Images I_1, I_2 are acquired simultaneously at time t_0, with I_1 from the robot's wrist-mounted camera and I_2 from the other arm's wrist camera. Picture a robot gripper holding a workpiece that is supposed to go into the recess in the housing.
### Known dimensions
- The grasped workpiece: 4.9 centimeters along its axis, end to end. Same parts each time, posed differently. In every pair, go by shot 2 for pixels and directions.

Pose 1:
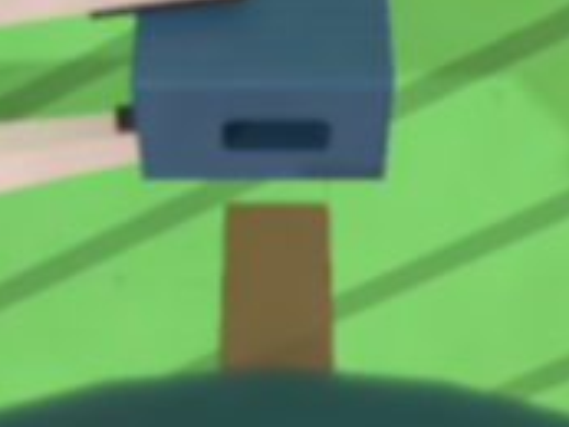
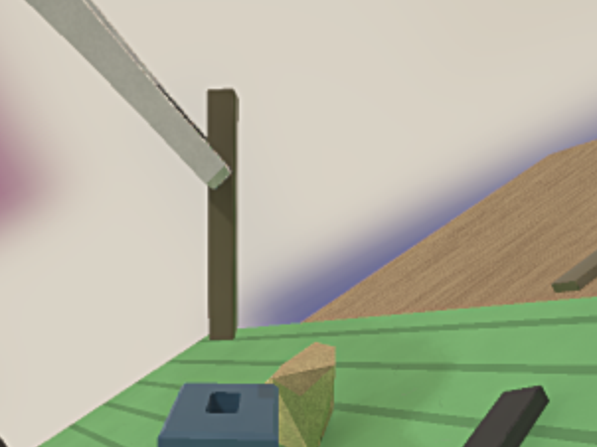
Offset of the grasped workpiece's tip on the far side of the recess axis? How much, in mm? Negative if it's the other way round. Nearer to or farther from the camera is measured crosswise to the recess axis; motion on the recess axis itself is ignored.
0
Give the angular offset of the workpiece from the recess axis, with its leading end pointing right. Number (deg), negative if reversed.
0

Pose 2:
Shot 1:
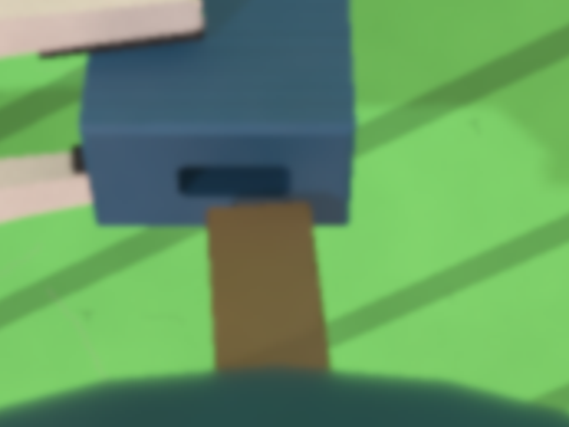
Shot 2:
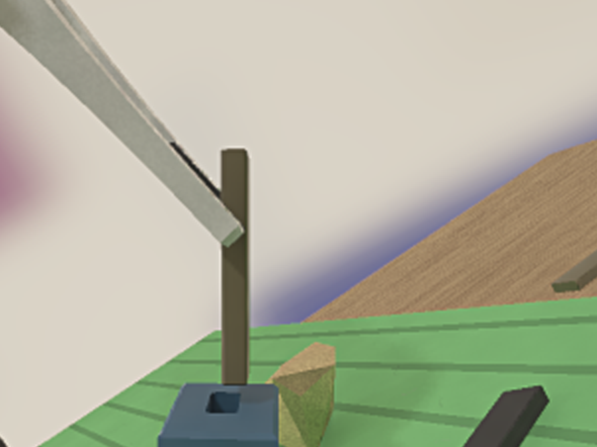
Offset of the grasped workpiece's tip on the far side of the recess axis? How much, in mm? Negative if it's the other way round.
3
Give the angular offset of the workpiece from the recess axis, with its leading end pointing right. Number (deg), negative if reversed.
0

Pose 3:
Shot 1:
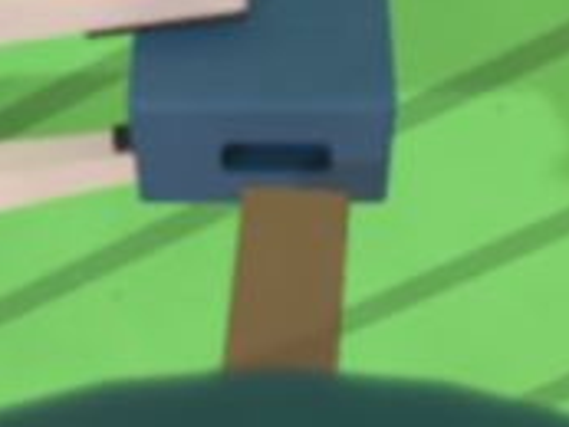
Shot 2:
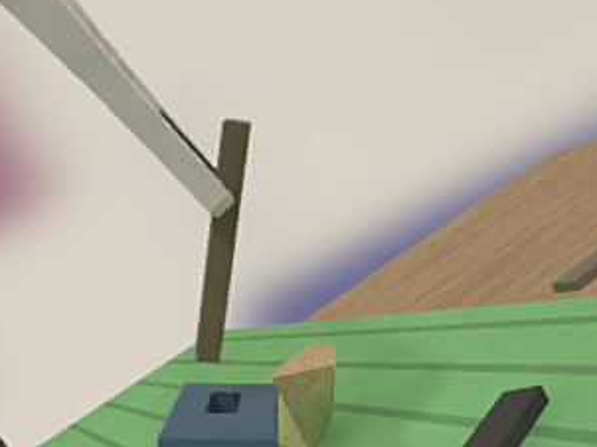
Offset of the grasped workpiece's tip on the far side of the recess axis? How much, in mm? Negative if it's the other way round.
3
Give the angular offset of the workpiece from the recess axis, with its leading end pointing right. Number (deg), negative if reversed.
-7

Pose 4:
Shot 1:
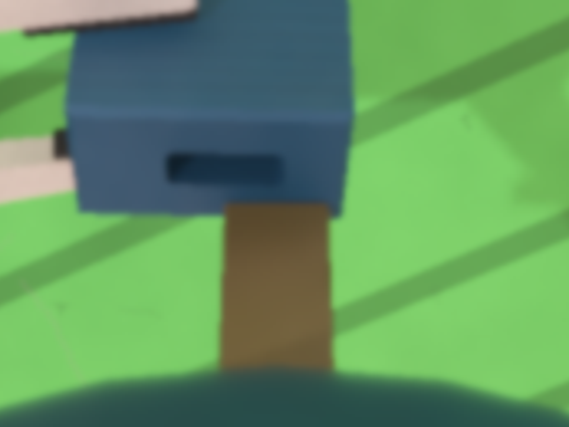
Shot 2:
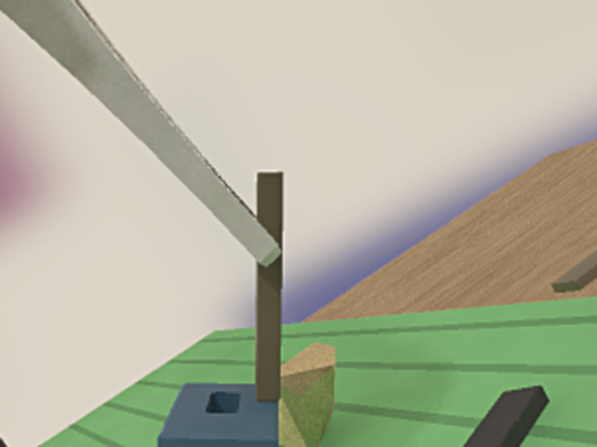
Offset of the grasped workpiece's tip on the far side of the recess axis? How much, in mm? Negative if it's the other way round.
7
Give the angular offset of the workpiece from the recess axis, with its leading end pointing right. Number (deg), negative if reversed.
0

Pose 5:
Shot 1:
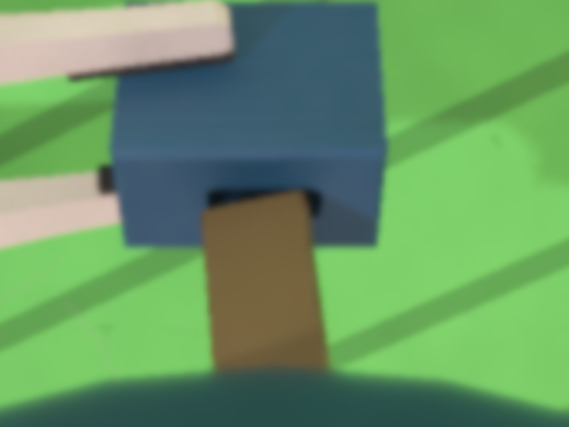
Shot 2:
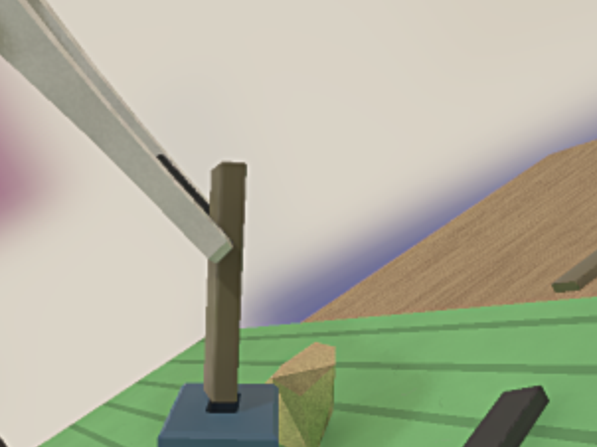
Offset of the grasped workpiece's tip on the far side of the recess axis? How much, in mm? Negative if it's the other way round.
-1
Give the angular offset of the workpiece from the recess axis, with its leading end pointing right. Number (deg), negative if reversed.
-2

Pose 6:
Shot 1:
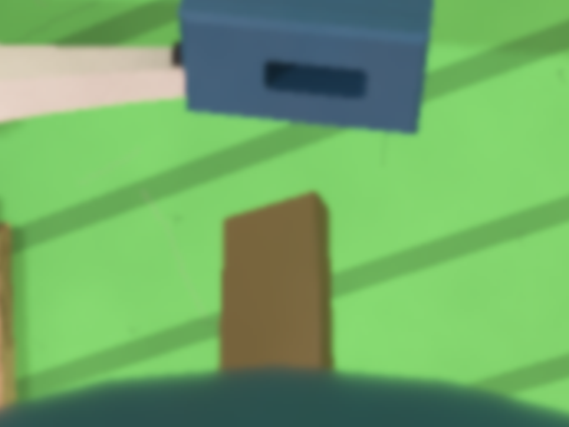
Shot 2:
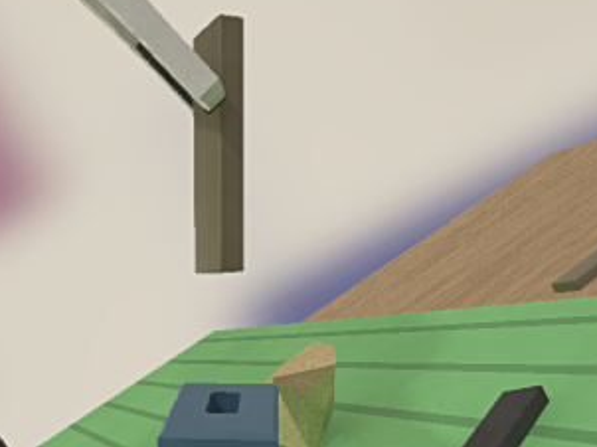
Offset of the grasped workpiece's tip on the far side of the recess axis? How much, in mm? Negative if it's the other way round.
-2
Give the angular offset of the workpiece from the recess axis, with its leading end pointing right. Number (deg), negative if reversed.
0
